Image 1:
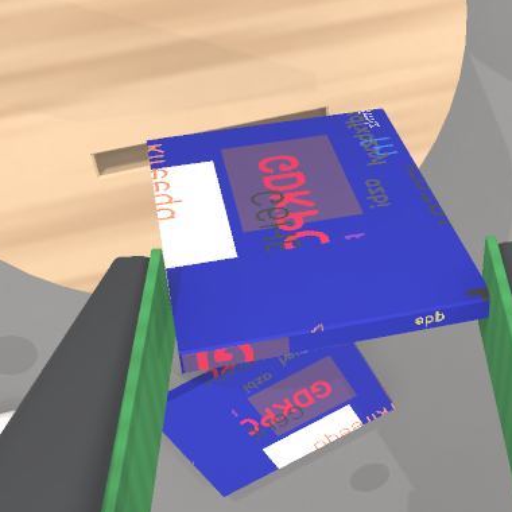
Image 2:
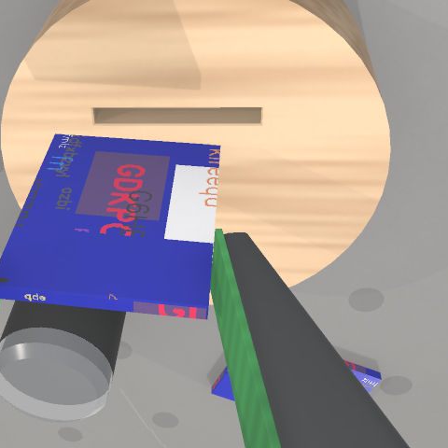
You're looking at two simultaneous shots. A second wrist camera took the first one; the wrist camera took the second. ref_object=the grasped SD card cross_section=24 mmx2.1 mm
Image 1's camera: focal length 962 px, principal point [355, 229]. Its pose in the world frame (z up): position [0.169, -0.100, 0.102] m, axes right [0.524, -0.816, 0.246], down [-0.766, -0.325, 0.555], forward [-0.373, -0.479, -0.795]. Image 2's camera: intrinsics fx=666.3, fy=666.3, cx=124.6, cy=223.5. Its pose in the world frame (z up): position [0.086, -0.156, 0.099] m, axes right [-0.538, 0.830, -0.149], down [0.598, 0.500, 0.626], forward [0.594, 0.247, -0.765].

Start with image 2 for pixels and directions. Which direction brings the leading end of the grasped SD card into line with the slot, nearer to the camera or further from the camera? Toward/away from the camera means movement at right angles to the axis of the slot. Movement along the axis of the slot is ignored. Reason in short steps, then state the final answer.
Image 2: leading end at [136, 144], slot at [175, 116]
Image 1: leading end at [267, 131], slot at [214, 142]
Let g be the gap along the axis, d the offset away from image 2's camera, and s the offset to the right in image 2
s ≈ -4.6 mm
In image 2 it looks 4.9 mm out along the axis: 0.5 g + 0.86 d + 0.04 s = 4.9
In image 1 it looks 0.3 mm out along the axis: 0.5 g - 0.83 d - 0.25 s = 0.3
Solving: g = 4.1 mm, d = 3.5 mm
=> nearer

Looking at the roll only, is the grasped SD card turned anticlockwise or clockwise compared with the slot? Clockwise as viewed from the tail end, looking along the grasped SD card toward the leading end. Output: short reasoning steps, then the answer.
Across its leading end, its midline runs from [55, 139] to [220, 150]
Matched to the slot, that would run from [56, 144] to [220, 145]
So it's rolled about 4° clockwise
=> clockwise

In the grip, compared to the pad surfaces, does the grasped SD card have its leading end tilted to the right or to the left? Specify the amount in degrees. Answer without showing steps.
right, 11°
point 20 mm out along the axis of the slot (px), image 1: [243, 251]
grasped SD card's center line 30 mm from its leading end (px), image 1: [335, 318]
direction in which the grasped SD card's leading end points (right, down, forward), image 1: [-0.25, -0.56, 0.79]
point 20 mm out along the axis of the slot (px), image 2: [160, 198]
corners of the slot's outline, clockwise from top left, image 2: [92, 108], [261, 108], [260, 124], [94, 124]
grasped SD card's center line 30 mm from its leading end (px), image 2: [99, 290]
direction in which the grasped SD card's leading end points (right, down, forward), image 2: [0.15, -0.63, 0.77]
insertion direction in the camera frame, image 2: [0.15, -0.63, 0.77]
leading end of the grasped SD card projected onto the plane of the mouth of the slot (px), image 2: [140, 130]
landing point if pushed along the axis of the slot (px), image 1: [260, 113]
